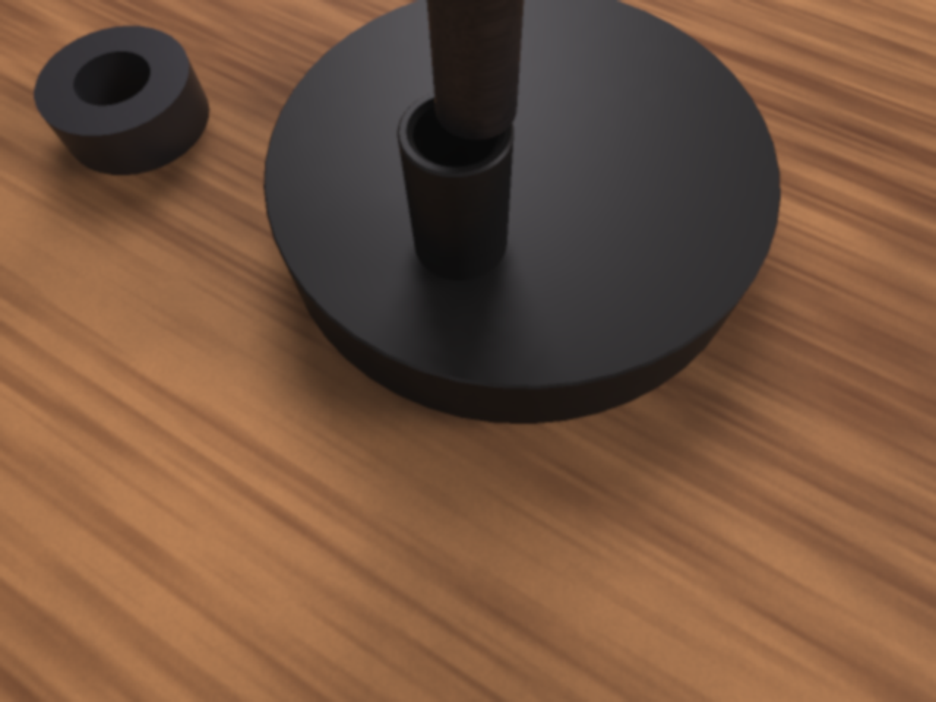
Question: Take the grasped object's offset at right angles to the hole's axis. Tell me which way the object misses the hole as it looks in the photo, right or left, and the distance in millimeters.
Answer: Right, 3.1 millimeters

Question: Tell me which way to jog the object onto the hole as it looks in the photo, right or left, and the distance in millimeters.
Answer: Left, 3.1 millimeters

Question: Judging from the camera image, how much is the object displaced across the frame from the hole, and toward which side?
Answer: 3.1 mm toward the right

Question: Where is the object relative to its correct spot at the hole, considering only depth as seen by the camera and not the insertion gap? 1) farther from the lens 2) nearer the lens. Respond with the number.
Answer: 1
